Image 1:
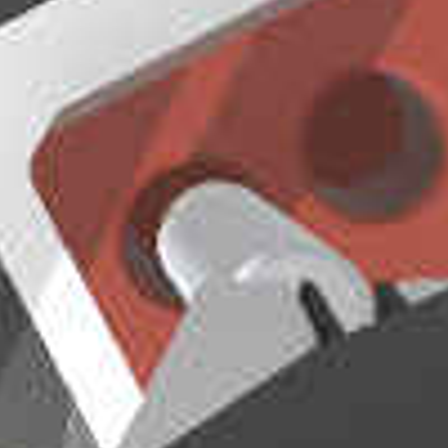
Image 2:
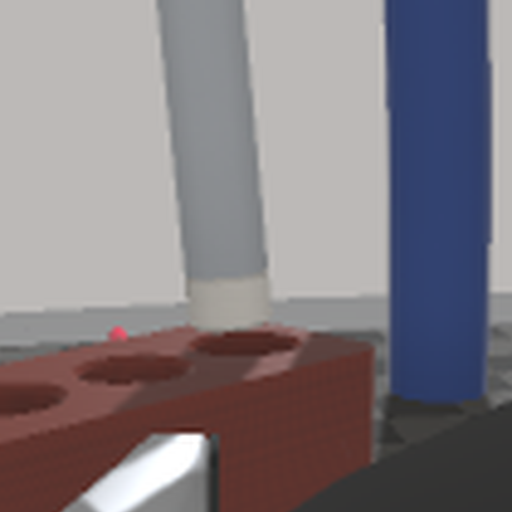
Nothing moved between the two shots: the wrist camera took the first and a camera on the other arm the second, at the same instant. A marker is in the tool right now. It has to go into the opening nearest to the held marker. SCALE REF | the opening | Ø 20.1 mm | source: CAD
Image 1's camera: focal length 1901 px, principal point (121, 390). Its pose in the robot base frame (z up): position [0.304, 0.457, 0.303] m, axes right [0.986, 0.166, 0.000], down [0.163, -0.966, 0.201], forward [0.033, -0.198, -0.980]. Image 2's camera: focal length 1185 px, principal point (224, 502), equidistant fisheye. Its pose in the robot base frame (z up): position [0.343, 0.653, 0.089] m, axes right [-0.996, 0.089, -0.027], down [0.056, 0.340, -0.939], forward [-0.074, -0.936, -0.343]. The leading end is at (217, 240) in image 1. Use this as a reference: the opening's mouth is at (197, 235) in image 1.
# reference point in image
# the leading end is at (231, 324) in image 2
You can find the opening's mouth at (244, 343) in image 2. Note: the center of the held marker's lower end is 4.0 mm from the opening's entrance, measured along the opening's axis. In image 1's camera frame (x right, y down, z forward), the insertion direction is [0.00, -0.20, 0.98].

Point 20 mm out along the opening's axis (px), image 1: (203, 254)
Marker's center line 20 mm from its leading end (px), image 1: (235, 259)
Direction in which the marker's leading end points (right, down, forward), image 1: [-0.07, -0.20, 0.98]
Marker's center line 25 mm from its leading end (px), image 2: (219, 197)
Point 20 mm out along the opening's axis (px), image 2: (242, 242)
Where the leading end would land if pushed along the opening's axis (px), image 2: (231, 344)
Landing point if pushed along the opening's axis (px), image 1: (215, 236)
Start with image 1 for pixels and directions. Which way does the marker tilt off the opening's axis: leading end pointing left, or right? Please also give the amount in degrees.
4° left
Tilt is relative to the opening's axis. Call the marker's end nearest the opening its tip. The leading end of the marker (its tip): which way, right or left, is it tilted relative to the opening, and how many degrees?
Left, 4°
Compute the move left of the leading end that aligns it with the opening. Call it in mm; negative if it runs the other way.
3
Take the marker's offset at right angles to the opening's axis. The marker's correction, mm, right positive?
-3 mm
